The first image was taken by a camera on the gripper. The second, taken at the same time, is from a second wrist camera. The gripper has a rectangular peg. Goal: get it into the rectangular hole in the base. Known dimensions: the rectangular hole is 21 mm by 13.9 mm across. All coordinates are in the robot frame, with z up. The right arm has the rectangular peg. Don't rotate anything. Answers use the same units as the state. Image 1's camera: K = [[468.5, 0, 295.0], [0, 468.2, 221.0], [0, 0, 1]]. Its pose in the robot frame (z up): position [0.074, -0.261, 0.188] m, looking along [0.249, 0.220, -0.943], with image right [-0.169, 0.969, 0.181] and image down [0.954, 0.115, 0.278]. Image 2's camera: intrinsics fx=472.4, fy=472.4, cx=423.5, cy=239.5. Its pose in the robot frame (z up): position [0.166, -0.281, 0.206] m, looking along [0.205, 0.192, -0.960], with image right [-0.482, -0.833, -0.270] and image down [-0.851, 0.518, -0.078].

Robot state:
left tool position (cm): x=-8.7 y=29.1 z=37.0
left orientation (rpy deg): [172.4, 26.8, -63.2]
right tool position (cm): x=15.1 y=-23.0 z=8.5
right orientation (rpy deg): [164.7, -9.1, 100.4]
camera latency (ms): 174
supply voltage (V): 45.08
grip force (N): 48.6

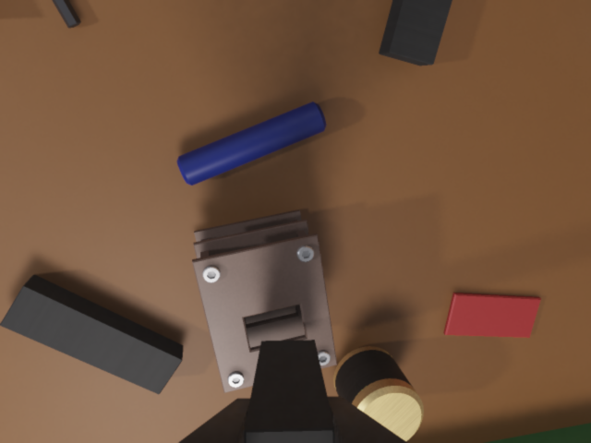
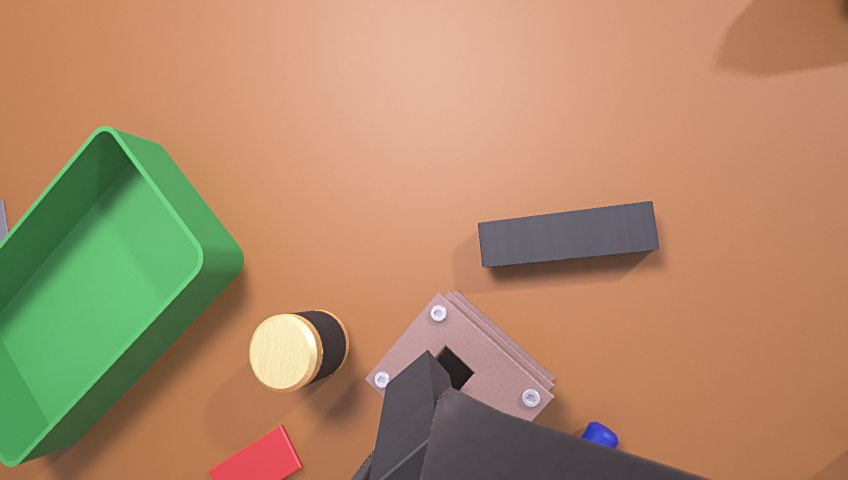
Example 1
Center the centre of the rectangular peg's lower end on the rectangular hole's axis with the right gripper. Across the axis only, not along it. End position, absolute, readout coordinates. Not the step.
x=14.6 y=-23.4 z=8.5
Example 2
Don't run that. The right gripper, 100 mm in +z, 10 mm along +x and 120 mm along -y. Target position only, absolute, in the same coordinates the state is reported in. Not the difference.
x=16.1 y=-35.0 z=18.5
